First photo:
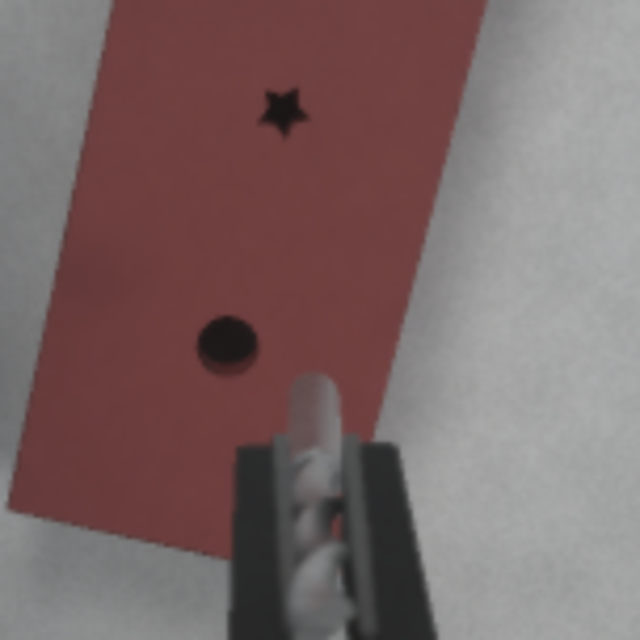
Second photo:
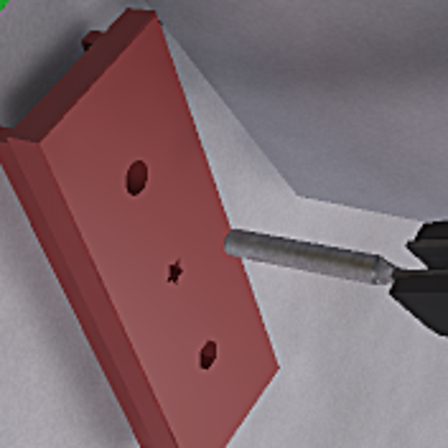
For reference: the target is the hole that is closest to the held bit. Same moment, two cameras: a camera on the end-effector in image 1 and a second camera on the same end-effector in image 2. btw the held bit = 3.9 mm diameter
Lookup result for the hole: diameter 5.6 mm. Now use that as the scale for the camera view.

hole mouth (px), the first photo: (227, 347)
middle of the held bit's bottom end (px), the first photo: (312, 395)
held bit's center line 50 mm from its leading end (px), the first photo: (322, 609)
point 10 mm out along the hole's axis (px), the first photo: (227, 369)
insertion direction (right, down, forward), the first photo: [-0.01, -0.29, 0.96]
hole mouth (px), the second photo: (136, 177)
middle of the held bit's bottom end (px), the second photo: (230, 241)
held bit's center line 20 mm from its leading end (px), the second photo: (356, 266)
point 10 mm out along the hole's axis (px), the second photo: (189, 189)
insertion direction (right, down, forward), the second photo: [-0.75, -0.22, 0.62]
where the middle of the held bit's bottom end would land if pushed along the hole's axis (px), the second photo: (116, 213)
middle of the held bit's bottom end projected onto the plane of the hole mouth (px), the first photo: (303, 345)
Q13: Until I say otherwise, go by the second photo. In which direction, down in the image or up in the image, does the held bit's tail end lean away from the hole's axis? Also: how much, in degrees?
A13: up, 2°
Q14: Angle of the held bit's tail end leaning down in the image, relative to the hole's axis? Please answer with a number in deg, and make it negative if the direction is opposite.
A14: -2
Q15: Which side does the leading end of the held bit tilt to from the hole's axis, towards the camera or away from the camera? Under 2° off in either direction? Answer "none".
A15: none
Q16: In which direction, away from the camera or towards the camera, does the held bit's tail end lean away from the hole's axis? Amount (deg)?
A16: towards, 1°
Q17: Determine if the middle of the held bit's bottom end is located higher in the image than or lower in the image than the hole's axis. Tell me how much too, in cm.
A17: lower, 0.61 cm
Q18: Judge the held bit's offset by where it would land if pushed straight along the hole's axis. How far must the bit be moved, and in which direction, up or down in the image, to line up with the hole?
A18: 6.1 mm up
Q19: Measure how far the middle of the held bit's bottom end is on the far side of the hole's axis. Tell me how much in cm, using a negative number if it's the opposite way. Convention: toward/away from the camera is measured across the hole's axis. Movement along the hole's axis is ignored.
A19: -0.30
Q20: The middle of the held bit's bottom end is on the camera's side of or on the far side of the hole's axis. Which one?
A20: camera's side
